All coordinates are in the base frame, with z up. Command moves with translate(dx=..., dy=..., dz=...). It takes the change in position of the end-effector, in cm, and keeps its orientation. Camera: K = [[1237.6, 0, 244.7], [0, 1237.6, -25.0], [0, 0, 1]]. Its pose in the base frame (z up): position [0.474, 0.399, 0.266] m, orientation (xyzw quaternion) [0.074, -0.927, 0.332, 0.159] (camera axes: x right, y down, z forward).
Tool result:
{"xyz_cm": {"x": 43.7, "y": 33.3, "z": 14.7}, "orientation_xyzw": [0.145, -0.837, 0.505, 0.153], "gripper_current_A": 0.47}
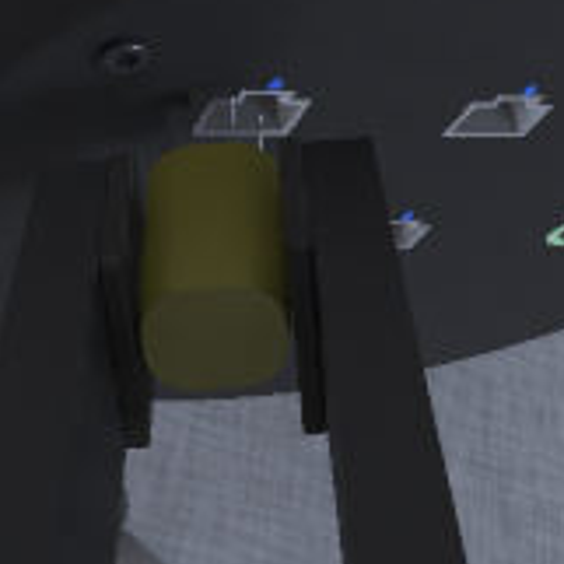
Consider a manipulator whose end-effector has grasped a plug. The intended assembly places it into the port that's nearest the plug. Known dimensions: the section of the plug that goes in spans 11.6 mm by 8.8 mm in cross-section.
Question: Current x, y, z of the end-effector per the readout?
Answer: {"x": 43.7, "y": 33.3, "z": 14.7}
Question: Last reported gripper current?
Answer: 0.47 A
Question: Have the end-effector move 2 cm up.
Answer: translate(dx=0.0, dy=0.0, dz=2.0)
